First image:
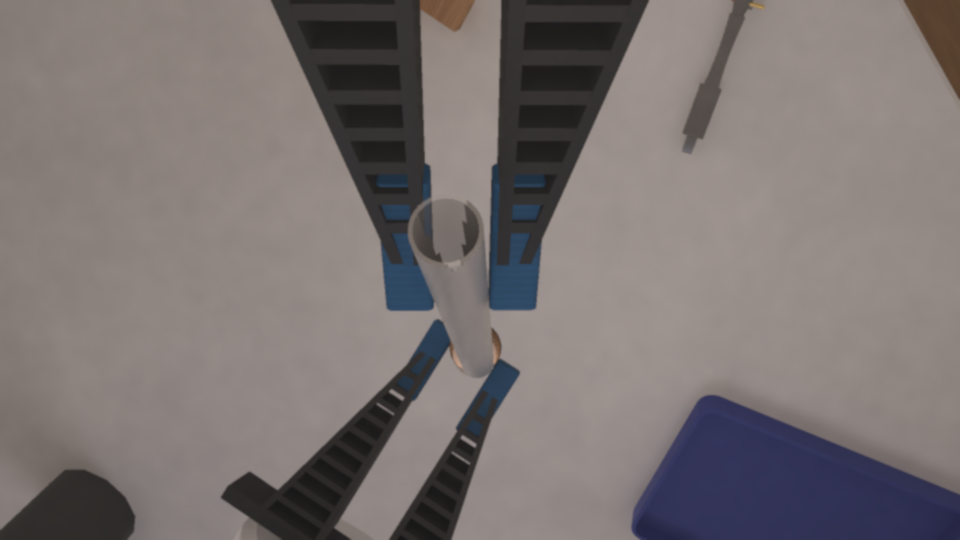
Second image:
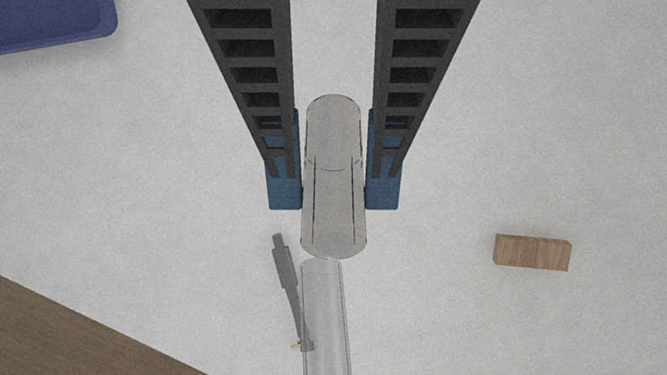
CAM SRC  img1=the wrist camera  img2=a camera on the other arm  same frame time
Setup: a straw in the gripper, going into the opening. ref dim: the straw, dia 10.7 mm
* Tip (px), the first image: [477, 361]
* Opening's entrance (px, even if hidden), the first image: [475, 347]
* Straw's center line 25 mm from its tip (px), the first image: [474, 351]
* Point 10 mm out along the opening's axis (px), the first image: [475, 345]
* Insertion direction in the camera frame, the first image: [-0.01, 0.16, 0.99]
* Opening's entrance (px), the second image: [333, 243]
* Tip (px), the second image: [320, 266]
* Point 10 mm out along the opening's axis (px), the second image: [333, 277]
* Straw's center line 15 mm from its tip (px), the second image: [324, 324]
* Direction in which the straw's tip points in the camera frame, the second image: [-0.08, -0.82, 0.57]
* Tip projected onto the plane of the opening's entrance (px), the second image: [320, 235]
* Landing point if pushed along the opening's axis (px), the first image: [477, 363]

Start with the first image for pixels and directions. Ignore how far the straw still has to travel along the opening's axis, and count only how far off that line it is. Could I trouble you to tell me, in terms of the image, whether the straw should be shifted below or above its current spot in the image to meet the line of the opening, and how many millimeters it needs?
Above, 5.3 mm

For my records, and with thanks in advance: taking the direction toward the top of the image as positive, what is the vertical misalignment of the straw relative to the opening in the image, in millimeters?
-5.3 mm

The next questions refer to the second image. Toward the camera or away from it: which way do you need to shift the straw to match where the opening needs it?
Away

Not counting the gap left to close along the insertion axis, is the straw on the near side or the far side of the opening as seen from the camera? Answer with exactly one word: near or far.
near

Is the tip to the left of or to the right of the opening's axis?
Left
